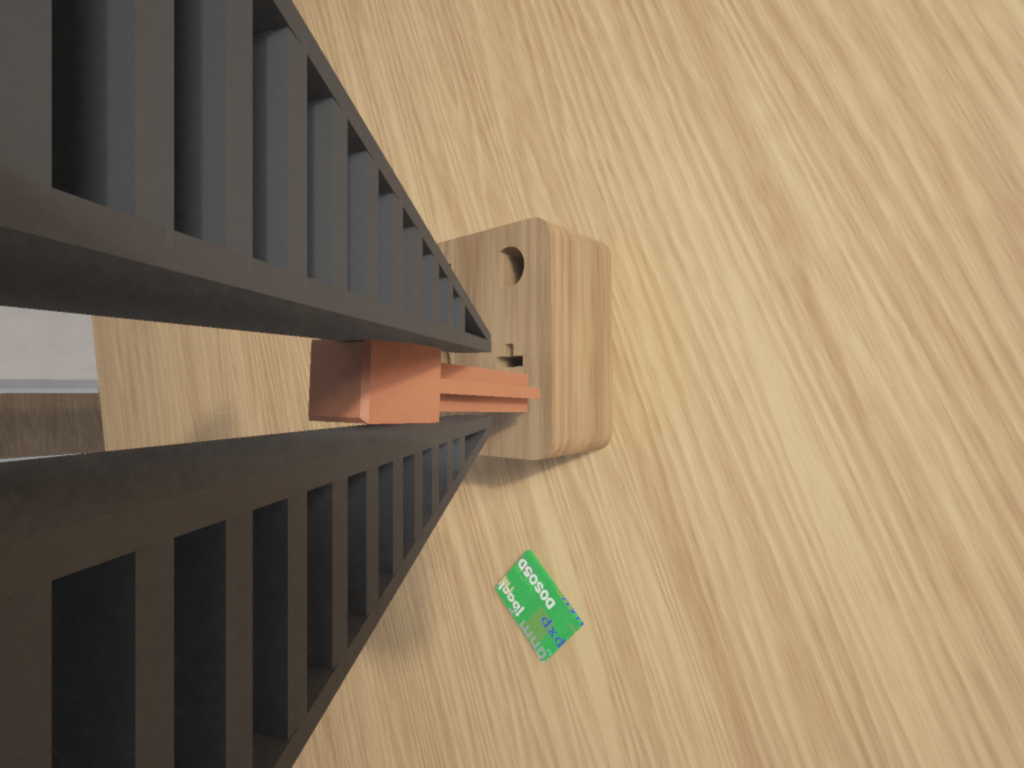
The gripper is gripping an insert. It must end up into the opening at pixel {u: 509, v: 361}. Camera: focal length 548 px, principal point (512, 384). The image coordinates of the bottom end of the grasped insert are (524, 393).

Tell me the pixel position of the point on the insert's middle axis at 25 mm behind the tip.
(474, 389)

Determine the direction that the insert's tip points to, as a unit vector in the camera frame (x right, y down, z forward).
[0.50, 0.05, 0.86]

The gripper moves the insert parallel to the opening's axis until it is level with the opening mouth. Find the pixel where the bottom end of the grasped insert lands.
(540, 393)

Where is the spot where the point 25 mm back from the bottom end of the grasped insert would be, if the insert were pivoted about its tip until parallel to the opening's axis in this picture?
(459, 394)

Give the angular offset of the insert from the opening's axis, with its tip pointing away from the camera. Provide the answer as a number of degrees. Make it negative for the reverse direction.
+10

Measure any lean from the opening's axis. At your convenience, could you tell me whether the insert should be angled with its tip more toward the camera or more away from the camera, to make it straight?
Toward

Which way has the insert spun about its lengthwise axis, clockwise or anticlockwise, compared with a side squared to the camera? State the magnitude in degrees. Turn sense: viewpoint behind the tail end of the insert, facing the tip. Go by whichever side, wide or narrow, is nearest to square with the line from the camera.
3 degrees anticlockwise

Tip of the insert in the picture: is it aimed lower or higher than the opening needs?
lower

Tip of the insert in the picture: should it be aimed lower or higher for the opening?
higher

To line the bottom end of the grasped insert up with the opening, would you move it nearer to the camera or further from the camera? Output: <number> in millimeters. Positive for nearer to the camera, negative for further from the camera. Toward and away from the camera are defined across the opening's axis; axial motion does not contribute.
-12.3
